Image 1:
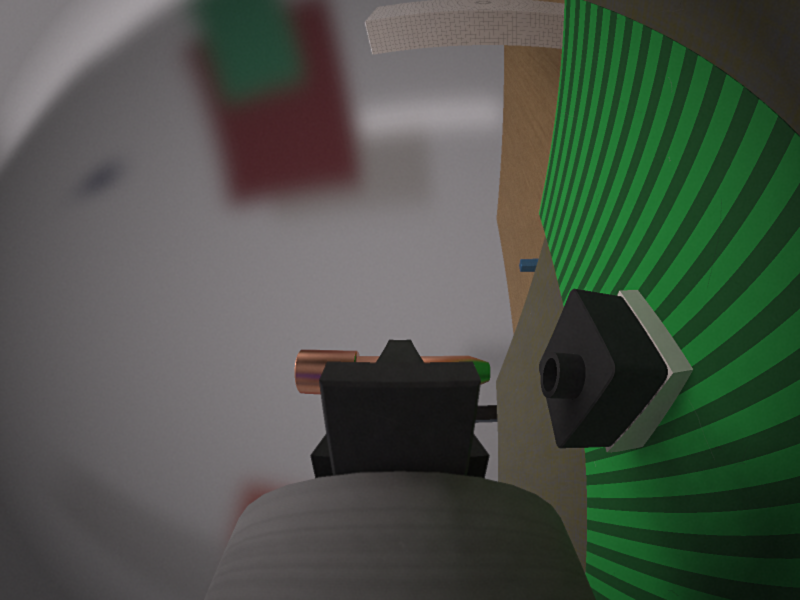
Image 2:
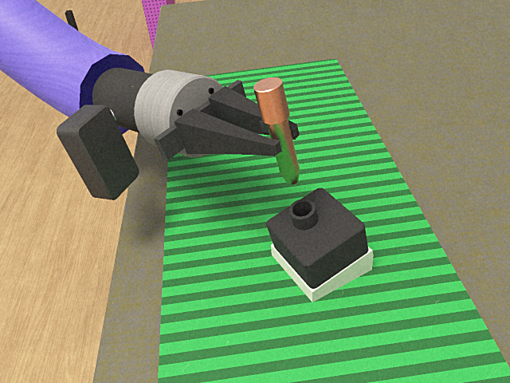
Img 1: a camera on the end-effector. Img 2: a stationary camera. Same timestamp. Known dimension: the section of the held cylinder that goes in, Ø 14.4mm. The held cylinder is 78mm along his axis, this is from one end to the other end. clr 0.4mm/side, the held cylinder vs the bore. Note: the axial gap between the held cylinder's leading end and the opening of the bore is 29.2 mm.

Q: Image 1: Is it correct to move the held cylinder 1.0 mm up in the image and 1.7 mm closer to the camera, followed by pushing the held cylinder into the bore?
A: Not yet. That move goes the wrong way. Swing the held cylinder's tail end 7.5 degrees up in the image, pivoting on its tip. Shift the held cylinder 1.0 mm up in the image and 1.7 mm farther from the camera. Then push it straight in.
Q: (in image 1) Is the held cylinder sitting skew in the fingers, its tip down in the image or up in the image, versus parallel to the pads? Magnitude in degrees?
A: 0.0 degrees
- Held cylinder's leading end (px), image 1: (488, 371)
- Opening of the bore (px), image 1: (549, 374)
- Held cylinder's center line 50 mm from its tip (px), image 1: (367, 373)
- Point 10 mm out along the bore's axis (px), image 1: (529, 373)
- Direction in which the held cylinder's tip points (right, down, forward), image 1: [1.00, 0.00, 0.00]
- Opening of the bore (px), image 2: (302, 208)
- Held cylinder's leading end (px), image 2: (292, 181)
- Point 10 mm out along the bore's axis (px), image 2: (299, 200)
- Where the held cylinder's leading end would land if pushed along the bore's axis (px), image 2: (300, 207)
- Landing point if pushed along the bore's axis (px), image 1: (550, 377)
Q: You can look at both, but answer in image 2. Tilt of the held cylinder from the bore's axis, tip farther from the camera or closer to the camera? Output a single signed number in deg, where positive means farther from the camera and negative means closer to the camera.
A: -7.7
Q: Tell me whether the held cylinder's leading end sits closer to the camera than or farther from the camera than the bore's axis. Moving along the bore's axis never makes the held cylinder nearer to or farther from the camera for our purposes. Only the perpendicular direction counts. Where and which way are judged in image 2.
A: Farther
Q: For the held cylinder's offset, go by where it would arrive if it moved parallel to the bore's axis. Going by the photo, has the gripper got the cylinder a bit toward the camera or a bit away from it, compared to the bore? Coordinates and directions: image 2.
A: A bit away from the camera, 1.5 mm.
